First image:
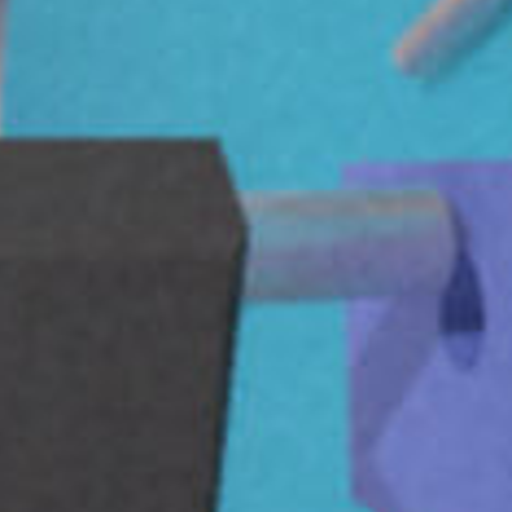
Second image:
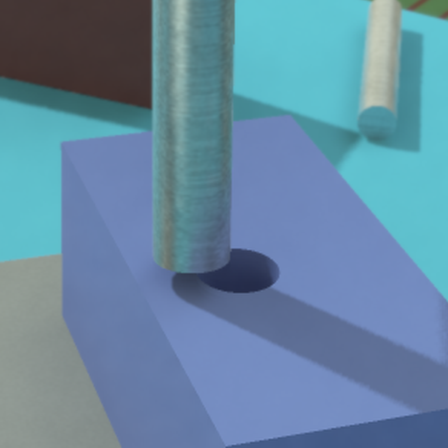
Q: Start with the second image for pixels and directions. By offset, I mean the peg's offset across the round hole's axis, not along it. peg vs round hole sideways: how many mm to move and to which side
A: 6.4 mm, right
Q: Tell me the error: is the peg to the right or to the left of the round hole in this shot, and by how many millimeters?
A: To the left, 6.4 millimeters
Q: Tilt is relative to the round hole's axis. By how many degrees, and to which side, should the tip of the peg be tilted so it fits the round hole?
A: 2° to the left
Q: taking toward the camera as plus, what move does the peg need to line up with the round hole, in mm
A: -2.2 mm
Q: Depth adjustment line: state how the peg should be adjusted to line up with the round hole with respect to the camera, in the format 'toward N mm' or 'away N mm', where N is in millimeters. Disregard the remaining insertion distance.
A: away 2.2 mm
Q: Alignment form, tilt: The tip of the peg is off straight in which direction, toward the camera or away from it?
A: The tip is off straight by 6° toward the camera.
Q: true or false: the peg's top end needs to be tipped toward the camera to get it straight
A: true
